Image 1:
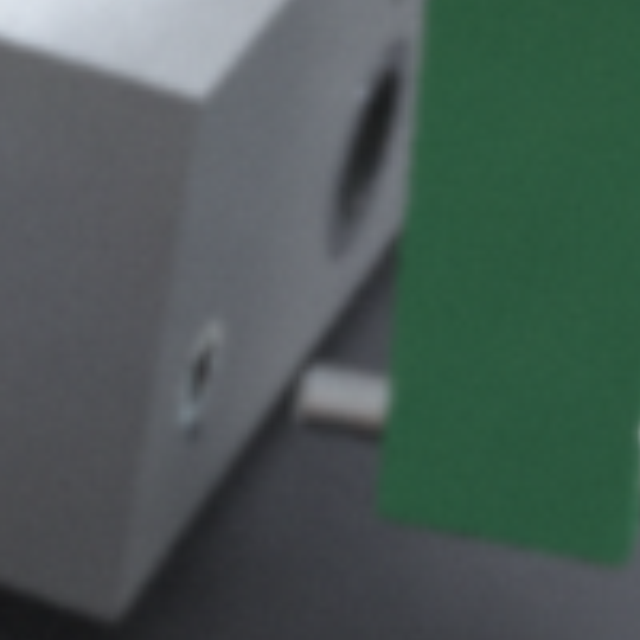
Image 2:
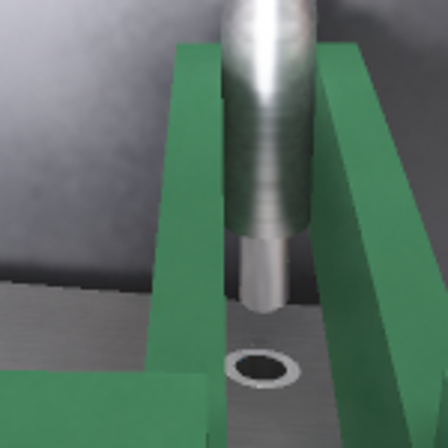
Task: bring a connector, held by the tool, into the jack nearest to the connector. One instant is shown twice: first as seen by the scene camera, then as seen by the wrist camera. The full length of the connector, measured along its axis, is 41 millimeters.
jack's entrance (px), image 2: (260, 368)
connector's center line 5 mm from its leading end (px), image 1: (358, 407)
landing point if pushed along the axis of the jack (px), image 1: (203, 363)
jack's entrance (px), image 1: (200, 372)
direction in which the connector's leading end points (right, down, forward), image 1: [-0.94, -0.17, 0.29]
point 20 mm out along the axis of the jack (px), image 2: (279, 211)
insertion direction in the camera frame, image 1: [-0.90, -0.28, 0.33]
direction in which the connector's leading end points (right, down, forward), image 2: [0.00, 0.92, 0.39]
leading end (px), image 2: (263, 304)
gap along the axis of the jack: 9 mm

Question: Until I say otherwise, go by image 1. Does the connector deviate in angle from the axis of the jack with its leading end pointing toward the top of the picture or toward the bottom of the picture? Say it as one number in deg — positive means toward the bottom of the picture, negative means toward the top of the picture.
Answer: 7
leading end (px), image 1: (300, 395)
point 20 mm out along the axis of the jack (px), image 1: (423, 446)
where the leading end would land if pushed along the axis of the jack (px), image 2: (255, 370)
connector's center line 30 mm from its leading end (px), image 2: (268, 54)
